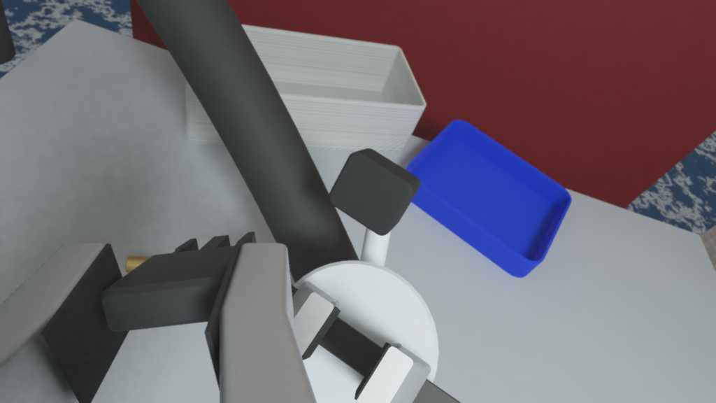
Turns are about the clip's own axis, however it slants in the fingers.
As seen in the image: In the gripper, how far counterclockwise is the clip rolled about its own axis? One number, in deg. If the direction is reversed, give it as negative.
+7.0
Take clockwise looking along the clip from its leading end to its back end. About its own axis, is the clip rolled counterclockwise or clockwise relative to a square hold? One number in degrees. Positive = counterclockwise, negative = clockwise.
-7.0
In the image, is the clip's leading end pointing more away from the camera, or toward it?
away
